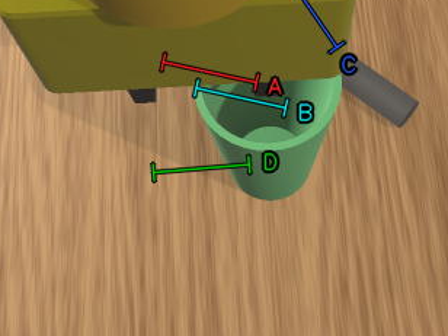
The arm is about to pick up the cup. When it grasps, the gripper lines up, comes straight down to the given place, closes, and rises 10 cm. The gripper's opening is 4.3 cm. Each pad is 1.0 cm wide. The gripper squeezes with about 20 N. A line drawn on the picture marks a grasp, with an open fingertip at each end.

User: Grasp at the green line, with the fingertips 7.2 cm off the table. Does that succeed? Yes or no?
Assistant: No
